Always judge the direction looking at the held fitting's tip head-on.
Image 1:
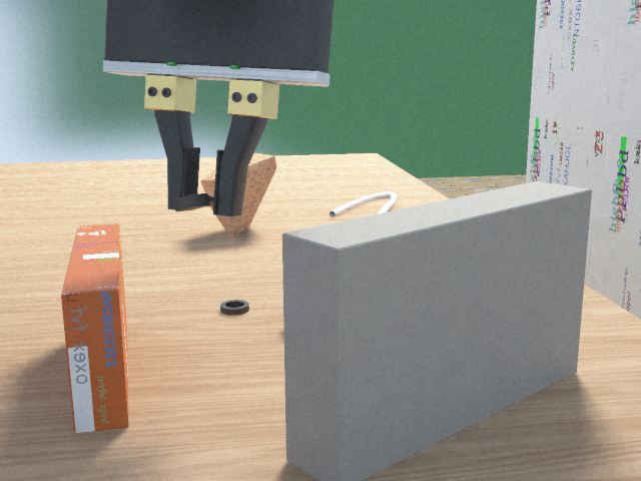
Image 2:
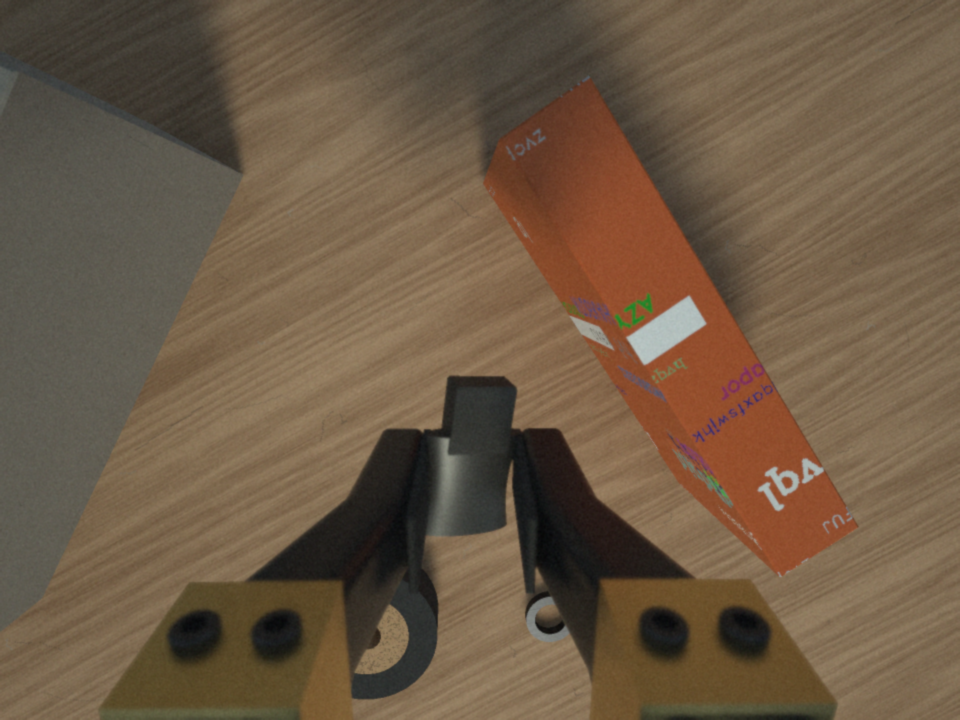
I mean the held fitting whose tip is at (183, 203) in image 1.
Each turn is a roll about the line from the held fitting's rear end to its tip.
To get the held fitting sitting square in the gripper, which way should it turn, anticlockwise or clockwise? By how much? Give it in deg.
19 degrees clockwise

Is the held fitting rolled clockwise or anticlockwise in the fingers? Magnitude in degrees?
19 degrees anticlockwise

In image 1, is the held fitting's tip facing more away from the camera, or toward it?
Toward
